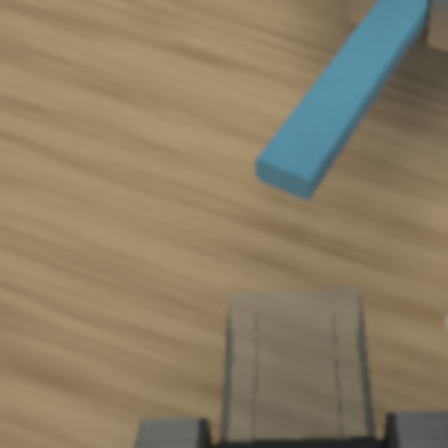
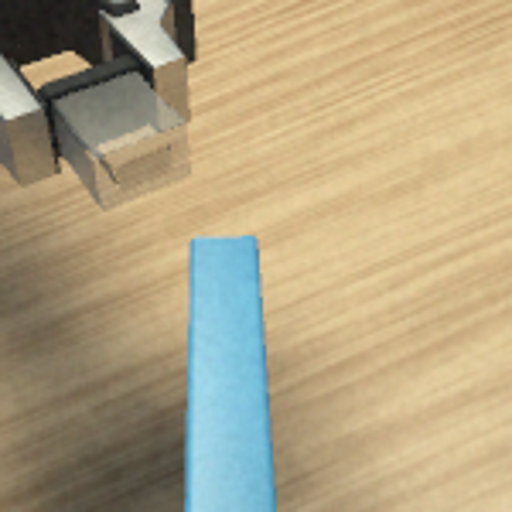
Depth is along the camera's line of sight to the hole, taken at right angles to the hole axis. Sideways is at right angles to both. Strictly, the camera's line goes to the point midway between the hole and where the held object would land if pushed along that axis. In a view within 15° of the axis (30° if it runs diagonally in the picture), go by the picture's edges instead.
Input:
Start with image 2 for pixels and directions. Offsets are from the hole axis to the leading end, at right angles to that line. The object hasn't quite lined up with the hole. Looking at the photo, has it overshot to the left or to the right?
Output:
It has overshot to the right.

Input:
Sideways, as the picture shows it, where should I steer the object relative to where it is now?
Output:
Further left

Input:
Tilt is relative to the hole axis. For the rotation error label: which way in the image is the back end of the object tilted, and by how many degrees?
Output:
Left, 27°

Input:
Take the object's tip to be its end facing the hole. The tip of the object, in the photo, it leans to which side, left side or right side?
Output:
right

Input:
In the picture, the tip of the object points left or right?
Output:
right
